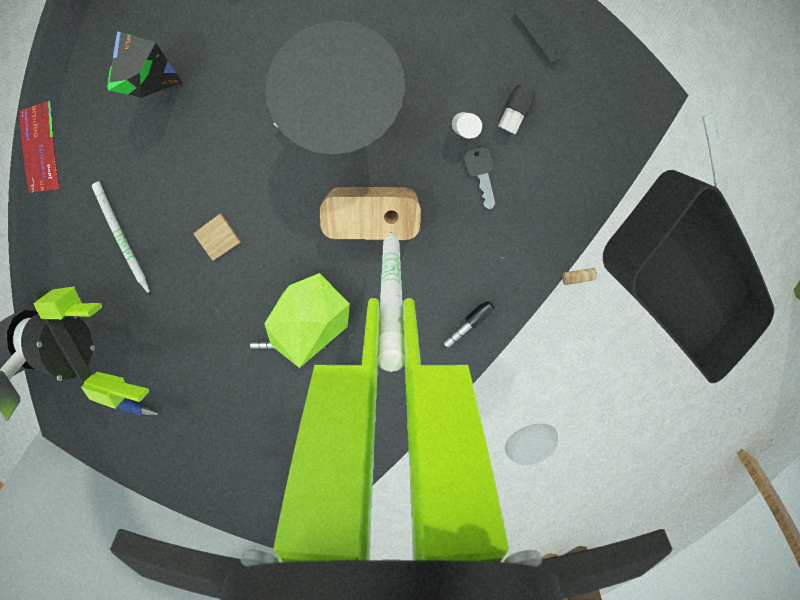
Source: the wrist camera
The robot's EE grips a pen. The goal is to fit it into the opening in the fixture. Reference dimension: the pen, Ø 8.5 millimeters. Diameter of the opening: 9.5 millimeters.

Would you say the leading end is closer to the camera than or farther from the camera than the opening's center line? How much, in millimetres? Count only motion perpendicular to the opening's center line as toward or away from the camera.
0 mm

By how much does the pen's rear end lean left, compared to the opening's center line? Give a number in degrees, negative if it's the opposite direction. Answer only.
0
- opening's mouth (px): (391, 217)
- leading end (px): (391, 232)
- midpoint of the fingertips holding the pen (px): (391, 313)
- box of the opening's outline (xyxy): [384, 210, 398, 224]
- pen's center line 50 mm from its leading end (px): (391, 268)
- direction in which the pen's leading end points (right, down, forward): [0.00, -0.51, 0.86]
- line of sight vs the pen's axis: 19°
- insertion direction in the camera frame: [0.00, -0.51, 0.86]
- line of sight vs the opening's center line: 17°
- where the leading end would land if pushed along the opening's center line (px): (391, 216)
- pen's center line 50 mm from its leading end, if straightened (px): (391, 268)
